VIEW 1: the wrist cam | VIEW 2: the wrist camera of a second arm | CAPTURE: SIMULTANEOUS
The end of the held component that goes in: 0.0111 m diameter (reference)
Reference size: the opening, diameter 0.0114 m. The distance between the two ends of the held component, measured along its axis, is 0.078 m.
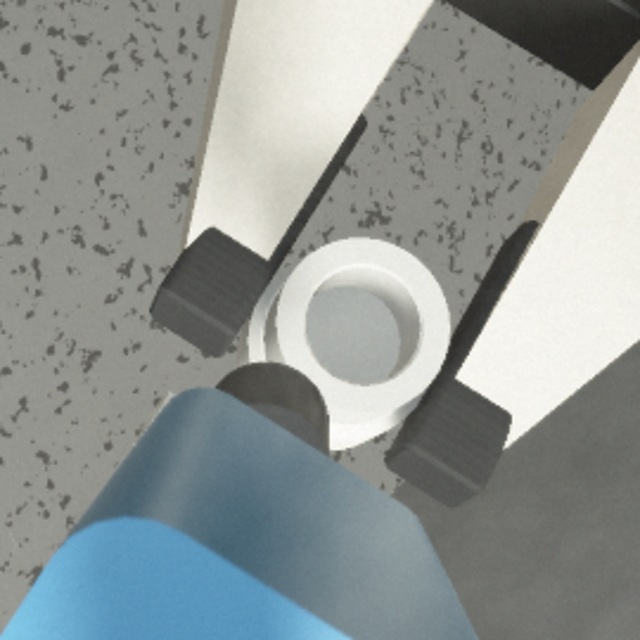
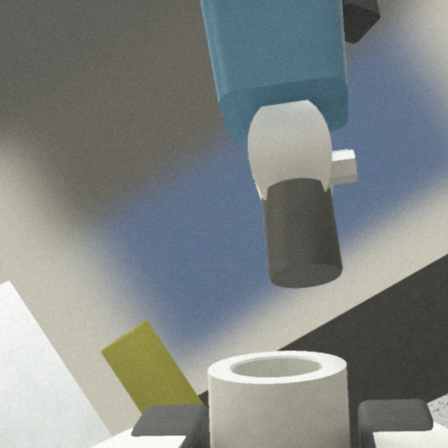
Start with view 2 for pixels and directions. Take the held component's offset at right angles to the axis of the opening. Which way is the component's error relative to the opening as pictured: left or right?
Right

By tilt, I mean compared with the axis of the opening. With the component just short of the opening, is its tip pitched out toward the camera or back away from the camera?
Out toward the camera

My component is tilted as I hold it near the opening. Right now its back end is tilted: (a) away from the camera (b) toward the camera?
a

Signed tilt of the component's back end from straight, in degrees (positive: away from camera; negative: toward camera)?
+23°

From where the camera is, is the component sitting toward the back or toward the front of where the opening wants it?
back

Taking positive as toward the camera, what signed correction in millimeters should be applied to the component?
+14 mm

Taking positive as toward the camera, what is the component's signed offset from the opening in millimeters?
-14 mm

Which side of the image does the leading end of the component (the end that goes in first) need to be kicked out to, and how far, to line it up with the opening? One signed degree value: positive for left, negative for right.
4°

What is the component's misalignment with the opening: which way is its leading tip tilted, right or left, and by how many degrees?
Right, 4 degrees

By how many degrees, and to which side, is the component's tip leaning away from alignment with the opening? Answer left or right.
4 degrees, right
